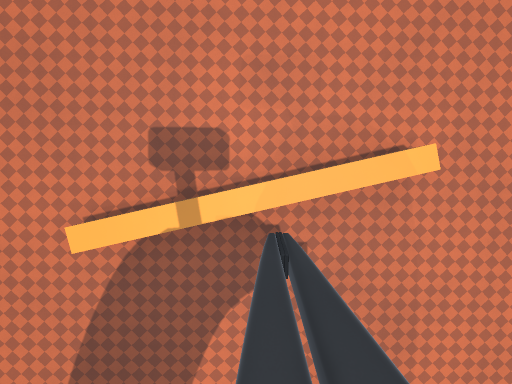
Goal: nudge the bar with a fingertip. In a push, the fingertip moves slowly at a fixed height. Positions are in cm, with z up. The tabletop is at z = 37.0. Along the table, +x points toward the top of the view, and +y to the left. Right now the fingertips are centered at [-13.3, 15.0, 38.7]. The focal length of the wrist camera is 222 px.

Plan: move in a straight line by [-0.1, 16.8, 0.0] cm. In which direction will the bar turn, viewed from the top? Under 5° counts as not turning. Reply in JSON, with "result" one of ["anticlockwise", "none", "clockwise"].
{"result": "none"}

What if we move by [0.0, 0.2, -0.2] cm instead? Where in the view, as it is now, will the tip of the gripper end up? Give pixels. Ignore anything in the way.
[274, 241]

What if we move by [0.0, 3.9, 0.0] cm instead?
[223, 242]
